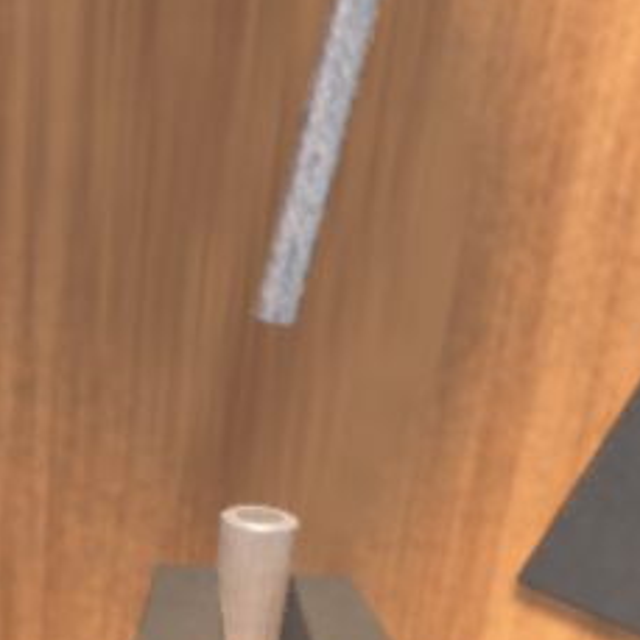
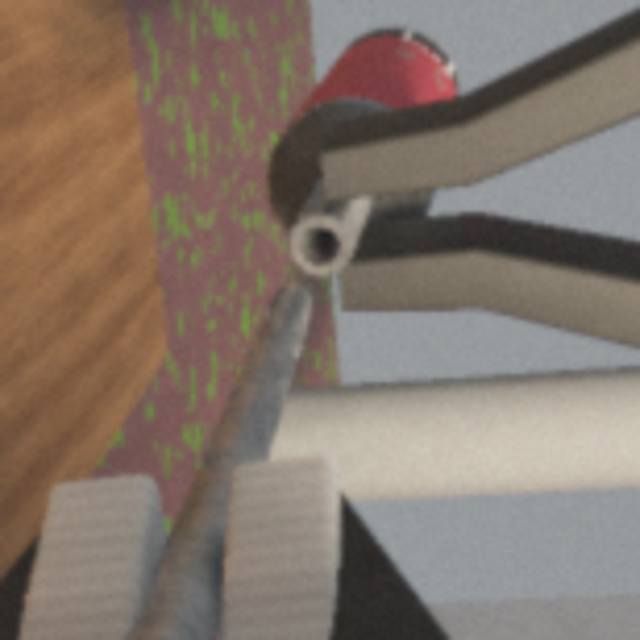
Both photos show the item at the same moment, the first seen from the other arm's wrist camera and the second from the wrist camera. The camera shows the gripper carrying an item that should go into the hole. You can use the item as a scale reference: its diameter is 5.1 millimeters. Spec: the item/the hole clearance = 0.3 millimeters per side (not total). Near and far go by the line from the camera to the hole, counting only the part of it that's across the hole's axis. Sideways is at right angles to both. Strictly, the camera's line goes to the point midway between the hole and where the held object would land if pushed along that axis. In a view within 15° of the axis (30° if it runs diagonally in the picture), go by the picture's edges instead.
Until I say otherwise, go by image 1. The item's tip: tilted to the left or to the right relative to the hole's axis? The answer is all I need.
Left
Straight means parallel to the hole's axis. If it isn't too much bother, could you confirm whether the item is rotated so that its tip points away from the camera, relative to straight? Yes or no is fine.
Yes
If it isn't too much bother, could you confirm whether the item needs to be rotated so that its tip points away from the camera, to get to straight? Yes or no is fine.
No
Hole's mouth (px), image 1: [260, 516]
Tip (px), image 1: [273, 318]
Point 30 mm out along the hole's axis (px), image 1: [293, 254]
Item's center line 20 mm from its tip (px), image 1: [323, 126]
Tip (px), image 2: [292, 302]
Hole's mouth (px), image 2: [319, 246]
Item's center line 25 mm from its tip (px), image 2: [279, 338]
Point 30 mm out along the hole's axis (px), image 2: [288, 309]
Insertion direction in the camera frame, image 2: [0.11, -0.28, 0.95]
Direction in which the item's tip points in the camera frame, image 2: [0.03, -0.15, 0.99]
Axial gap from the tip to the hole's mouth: 2.3 cm
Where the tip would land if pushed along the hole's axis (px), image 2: [315, 254]
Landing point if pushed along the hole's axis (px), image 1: [249, 513]
